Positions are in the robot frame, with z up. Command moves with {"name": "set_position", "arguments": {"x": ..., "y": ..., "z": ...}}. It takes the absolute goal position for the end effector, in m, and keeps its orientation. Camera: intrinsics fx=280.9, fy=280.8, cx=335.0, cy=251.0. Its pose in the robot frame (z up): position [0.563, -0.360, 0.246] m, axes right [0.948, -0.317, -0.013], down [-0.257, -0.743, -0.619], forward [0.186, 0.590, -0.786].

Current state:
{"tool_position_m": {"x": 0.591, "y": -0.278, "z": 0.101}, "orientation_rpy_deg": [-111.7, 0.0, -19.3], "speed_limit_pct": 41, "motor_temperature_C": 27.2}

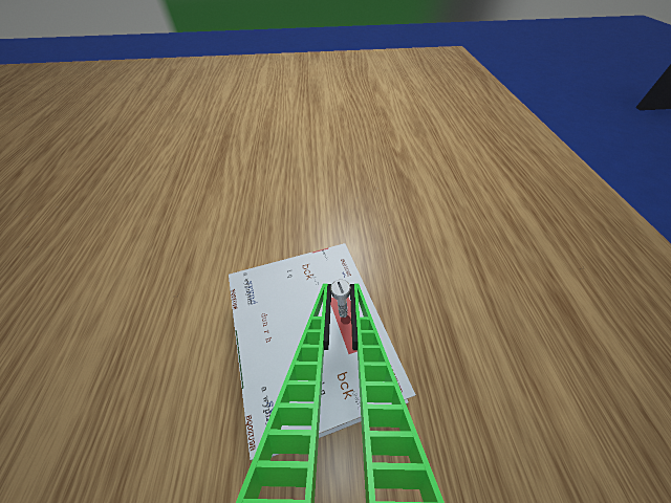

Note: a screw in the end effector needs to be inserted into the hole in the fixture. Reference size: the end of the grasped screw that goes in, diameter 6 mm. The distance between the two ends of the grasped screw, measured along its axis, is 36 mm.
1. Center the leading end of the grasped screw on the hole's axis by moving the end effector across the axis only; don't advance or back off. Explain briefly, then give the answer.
Now at {"x": 0.591, "y": -0.278, "z": 0.101}
Move by {"x": 0.001, "y": -0.003, "z": 0.000}
x: 0.591 + 0.001 = 0.592
y: -0.278 - 0.003 = -0.281
z: 0.101 + 0.000 = 0.101
Final answer: {"name": "set_position", "arguments": {"x": 0.592, "y": -0.281, "z": 0.101}}
